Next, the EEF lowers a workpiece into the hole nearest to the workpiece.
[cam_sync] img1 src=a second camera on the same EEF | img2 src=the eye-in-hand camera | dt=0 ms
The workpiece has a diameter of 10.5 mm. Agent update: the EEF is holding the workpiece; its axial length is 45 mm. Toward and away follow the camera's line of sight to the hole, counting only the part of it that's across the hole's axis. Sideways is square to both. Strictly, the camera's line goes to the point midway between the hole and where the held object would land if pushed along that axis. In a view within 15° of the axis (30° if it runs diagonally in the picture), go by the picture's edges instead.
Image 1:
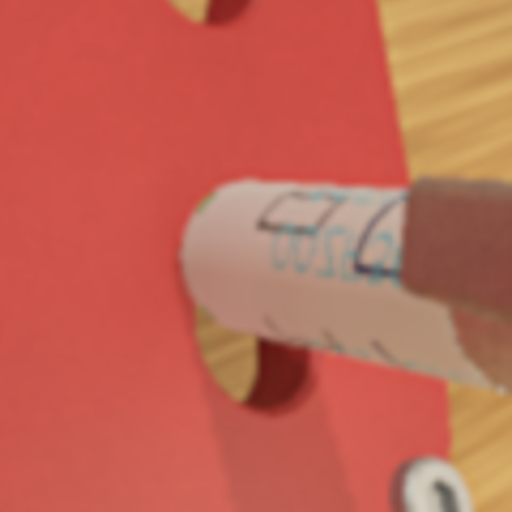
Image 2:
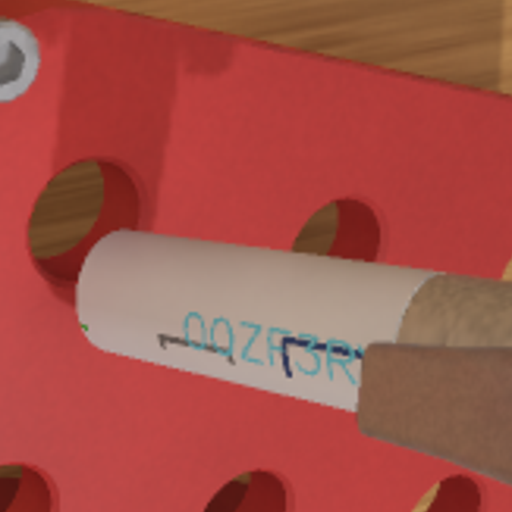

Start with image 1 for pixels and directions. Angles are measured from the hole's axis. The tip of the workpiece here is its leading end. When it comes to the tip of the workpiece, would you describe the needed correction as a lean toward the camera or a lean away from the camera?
Toward

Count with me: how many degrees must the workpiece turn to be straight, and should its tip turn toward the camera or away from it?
15 degrees, toward the camera.

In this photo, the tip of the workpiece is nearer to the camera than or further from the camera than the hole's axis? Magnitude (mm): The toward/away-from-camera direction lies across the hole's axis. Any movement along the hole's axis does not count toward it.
Nearer, 1.9 mm

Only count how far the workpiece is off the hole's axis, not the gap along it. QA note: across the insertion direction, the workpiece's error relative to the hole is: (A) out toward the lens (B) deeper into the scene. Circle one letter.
A
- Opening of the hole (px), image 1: (260, 330)
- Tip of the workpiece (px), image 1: (246, 256)
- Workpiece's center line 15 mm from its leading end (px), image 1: (380, 275)
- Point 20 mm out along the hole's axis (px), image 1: (495, 289)
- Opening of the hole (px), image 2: (88, 223)
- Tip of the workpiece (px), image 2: (116, 290)
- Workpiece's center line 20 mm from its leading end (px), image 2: (330, 330)
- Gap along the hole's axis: 2.5 mm
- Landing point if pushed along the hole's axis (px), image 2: (99, 279)
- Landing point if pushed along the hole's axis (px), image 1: (221, 261)

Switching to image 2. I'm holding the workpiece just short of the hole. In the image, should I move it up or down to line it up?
up
